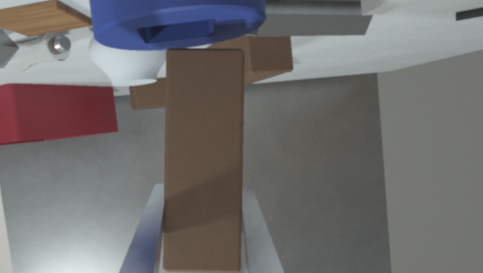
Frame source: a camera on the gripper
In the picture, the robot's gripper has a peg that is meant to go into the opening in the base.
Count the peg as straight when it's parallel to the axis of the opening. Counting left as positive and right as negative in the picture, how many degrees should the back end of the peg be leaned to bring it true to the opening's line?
-7°

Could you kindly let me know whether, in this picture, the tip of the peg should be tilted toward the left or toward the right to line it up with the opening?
The tip should be tilted toward the left.

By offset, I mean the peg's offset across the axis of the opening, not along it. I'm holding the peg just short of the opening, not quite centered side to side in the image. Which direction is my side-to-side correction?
Leftward.

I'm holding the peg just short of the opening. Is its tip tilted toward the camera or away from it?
Away from the camera.
